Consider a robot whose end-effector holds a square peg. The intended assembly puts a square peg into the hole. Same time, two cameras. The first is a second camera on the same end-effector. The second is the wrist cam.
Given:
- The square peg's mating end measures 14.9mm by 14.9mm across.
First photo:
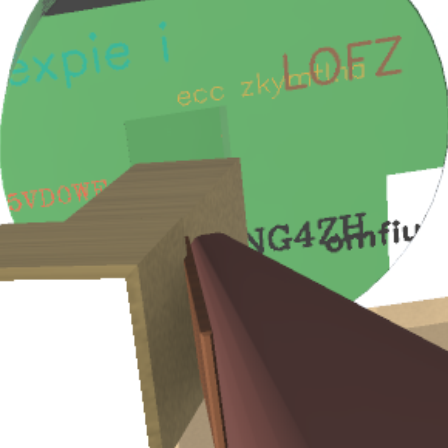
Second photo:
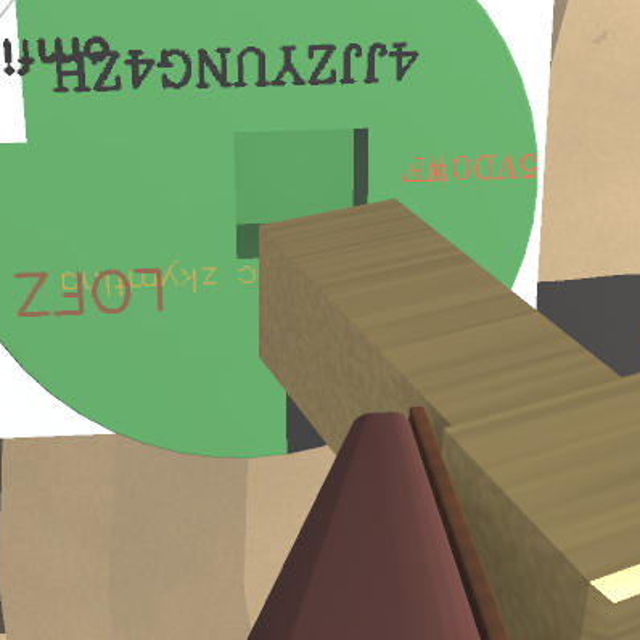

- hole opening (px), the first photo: [180, 161]
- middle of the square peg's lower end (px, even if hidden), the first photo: [194, 210]
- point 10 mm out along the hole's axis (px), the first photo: [186, 183]
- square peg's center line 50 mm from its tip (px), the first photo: [63, 353]
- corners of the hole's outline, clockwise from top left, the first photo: [124, 121], [226, 105], [235, 200], [137, 214]
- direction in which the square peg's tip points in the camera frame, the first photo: [0.35, -0.38, 0.86]
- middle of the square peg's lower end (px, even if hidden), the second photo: [322, 273]
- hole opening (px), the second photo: [301, 194]
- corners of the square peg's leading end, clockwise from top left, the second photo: [264, 228], [381, 204], [376, 315], [263, 342]
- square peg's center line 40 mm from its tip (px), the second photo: [571, 524]
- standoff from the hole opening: 23.1 mm
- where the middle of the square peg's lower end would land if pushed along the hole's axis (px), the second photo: [301, 202]
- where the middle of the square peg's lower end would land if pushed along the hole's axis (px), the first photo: [180, 155]

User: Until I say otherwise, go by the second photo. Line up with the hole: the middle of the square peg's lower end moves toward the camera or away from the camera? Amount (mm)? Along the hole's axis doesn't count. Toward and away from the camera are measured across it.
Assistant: toward, 1.0 mm

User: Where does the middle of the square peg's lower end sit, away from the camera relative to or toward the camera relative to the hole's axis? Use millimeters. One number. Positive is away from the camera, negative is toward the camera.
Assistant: 1.0

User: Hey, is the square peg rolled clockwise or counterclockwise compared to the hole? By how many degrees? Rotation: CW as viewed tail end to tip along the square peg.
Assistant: counterclockwise, 1 degree

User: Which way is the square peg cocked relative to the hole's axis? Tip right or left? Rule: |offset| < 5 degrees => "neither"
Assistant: left

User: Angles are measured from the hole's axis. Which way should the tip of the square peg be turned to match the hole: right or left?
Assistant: Right

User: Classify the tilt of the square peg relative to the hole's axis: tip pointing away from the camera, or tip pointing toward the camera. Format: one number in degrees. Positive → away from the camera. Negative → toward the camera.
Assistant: -13
